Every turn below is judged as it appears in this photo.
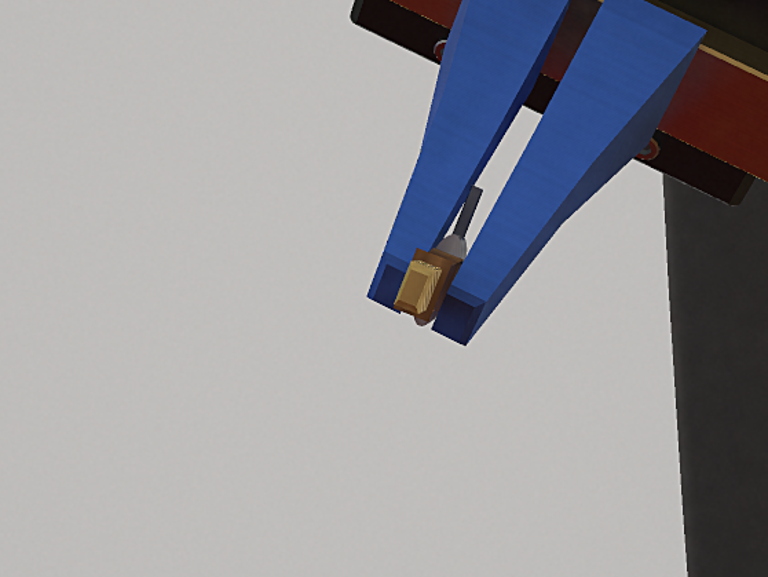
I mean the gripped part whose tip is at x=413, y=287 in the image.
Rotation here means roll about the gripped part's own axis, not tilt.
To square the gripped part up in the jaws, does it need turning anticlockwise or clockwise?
Clockwise
